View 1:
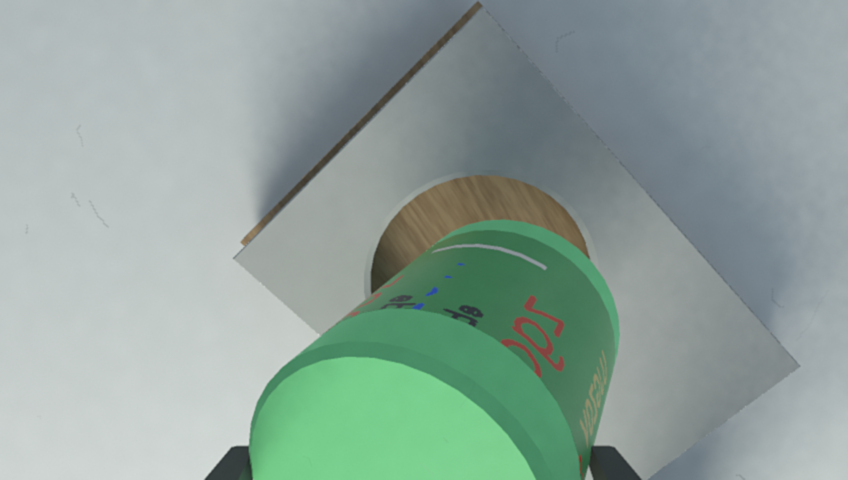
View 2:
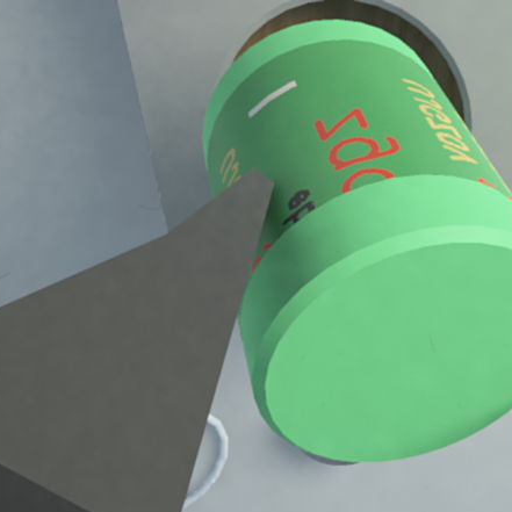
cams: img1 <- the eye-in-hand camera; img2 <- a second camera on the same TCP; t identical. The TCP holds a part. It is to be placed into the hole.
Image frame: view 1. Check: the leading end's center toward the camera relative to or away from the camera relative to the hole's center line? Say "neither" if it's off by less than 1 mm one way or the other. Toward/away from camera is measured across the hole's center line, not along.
Away

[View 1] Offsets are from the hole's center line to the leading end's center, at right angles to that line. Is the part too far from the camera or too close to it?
Too far from the camera, by 4 mm.

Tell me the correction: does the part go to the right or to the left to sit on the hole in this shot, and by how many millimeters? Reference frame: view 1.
To the left, 6 millimeters

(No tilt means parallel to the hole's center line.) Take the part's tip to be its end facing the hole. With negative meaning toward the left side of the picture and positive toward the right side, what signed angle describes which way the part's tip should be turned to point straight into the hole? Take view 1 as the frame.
-21.2°

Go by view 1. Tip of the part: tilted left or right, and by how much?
Right by 21.2°
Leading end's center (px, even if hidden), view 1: (509,321)
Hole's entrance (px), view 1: (481,285)
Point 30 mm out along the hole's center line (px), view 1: (490,324)
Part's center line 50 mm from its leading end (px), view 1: (452,408)
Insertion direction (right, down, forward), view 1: [0.00, -0.32, 0.95]
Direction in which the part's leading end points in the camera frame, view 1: [0.37, -0.30, 0.88]
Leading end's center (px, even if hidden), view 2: (324,132)
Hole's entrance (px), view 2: (342,129)
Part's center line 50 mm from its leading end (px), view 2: (374,250)
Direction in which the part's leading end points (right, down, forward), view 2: [-0.30, -0.66, 0.69]
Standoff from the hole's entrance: 2.3 cm
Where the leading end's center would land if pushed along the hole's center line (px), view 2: (330,109)
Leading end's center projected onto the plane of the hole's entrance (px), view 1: (500,292)
